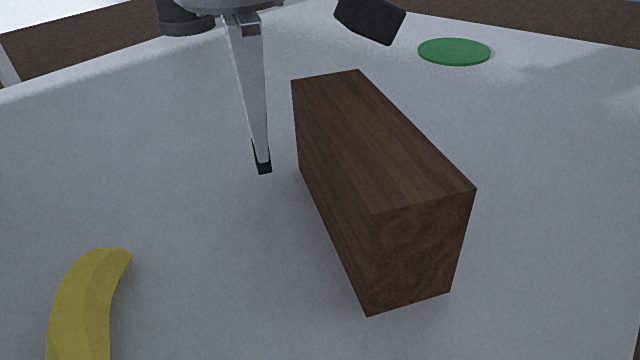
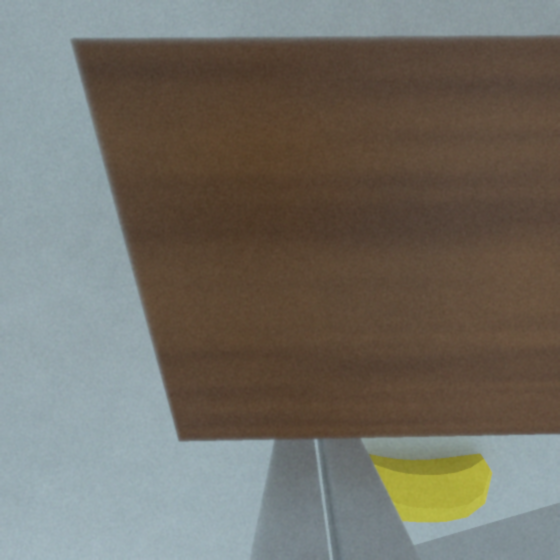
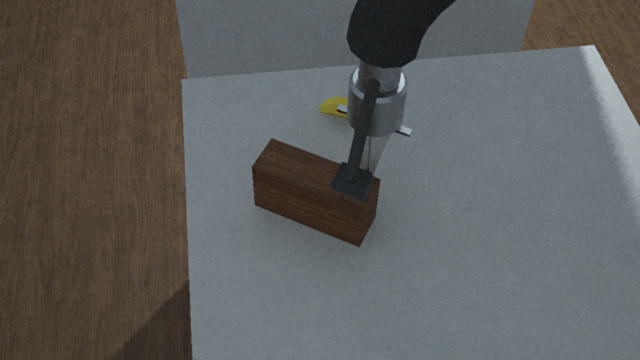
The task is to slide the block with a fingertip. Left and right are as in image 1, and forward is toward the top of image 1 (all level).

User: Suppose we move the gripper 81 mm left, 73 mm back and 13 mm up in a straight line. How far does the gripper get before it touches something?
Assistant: All the way
